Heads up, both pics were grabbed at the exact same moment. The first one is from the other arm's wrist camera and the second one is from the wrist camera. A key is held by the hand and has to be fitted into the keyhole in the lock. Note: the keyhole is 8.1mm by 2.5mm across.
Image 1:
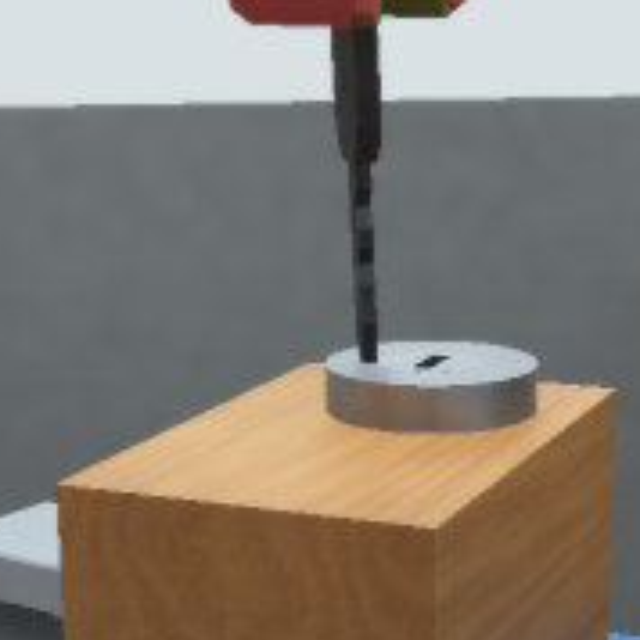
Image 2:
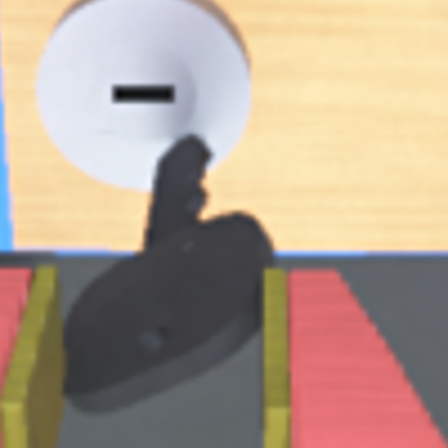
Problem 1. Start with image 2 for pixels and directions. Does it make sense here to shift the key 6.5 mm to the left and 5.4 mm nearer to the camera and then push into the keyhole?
Not yet. Tilt the key's rear end 3° nearer to the camera, pivoting on its leading end. Roll it 30° clockwise, as seen from its rear end. Then make that move, and slide it straight in.

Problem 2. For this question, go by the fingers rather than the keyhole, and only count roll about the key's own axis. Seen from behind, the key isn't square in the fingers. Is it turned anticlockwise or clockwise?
anticlockwise

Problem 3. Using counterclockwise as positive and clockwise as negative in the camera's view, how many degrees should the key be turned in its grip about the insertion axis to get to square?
-30°

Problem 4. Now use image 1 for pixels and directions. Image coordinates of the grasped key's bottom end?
(368, 361)

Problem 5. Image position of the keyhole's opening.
(431, 362)

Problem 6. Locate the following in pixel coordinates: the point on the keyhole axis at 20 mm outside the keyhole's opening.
(432, 204)

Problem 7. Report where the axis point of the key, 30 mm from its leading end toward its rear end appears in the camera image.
(357, 119)

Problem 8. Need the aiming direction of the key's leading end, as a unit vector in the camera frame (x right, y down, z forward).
[0.05, 0.97, 0.25]

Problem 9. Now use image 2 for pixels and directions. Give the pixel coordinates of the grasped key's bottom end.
(187, 142)

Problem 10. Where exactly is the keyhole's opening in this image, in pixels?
(143, 93)

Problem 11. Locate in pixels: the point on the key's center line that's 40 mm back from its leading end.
(162, 324)

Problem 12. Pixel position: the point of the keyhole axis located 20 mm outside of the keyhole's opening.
(129, 163)

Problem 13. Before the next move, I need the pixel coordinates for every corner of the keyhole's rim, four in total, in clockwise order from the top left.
(110, 84), (175, 85), (175, 103), (111, 102)

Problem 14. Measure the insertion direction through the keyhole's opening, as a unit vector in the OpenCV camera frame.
[0.01, -0.31, 0.95]

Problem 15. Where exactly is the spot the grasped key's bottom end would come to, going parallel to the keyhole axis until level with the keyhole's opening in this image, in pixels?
(187, 140)

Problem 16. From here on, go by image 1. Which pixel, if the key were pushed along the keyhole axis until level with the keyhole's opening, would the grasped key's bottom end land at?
(368, 366)

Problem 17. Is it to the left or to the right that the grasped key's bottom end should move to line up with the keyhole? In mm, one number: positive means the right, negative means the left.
+8.0

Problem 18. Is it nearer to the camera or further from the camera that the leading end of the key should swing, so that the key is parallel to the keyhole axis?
Further

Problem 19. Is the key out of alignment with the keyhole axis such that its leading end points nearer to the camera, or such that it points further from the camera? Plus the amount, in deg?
Nearer, 2°
